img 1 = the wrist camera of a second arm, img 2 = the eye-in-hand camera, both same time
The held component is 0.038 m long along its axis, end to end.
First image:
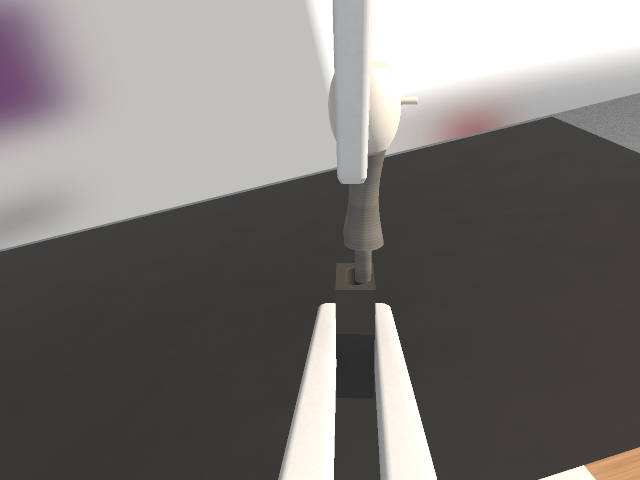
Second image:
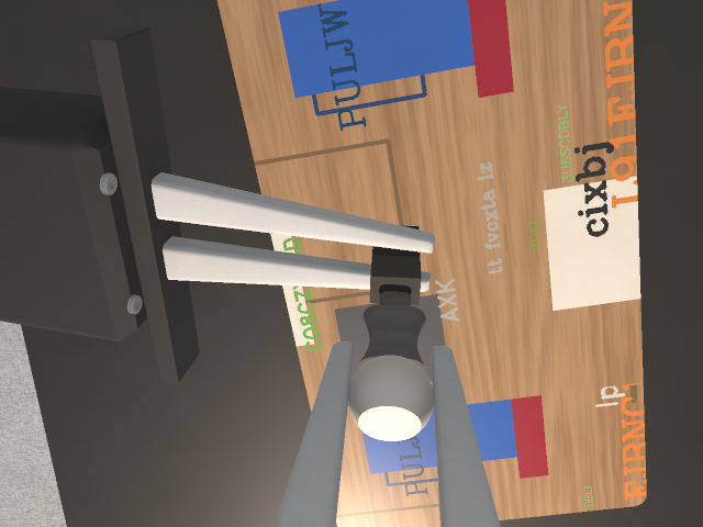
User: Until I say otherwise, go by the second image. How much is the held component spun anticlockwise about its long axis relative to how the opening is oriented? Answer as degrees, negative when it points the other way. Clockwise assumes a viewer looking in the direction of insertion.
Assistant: 1

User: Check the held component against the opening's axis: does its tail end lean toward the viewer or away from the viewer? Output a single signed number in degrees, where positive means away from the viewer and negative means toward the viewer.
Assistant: 0

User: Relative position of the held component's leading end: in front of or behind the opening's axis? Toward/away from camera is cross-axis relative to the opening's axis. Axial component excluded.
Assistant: behind

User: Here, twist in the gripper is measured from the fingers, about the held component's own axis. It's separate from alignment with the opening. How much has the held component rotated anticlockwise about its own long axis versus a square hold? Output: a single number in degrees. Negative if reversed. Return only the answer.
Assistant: 0
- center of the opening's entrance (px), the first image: (355, 275)
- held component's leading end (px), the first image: (362, 274)
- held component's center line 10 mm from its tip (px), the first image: (363, 225)
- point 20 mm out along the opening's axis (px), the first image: (355, 172)
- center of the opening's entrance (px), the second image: (395, 291)
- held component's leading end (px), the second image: (395, 296)
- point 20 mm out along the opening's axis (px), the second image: (394, 349)
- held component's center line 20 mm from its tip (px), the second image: (392, 355)
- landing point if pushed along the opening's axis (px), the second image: (395, 296)
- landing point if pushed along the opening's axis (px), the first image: (362, 275)

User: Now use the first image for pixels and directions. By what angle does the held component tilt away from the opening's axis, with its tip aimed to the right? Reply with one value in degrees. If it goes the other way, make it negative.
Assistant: 0

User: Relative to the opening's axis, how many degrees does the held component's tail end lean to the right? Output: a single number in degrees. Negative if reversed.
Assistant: 0
